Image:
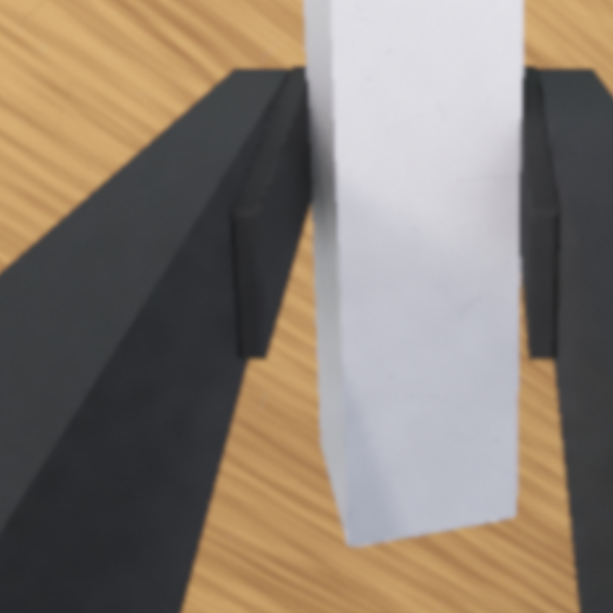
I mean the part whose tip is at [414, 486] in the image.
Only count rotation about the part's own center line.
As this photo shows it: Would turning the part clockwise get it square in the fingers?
yes

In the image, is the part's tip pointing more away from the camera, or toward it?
away

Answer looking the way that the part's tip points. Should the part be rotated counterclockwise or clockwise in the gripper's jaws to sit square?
clockwise
